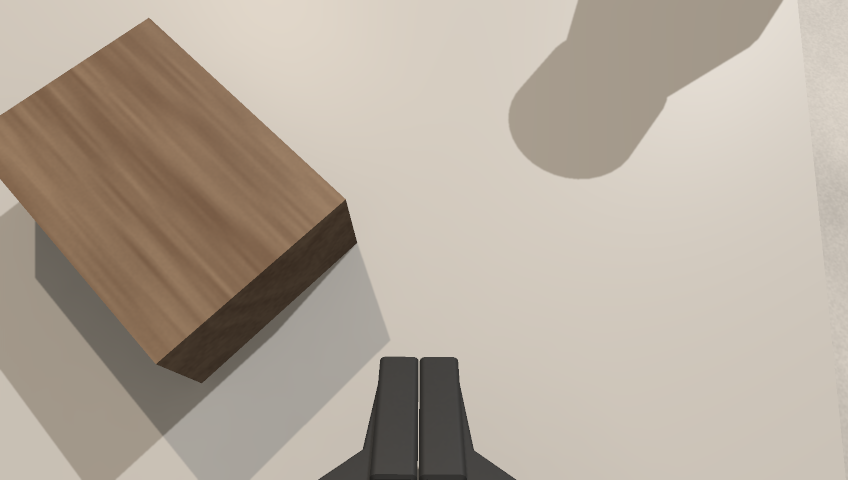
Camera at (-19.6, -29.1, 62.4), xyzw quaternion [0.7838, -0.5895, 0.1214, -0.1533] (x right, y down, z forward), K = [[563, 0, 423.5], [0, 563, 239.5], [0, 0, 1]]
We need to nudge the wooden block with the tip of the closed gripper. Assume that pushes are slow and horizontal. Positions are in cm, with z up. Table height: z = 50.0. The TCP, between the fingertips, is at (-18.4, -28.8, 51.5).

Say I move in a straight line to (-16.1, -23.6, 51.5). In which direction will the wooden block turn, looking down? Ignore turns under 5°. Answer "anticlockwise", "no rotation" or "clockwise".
no rotation
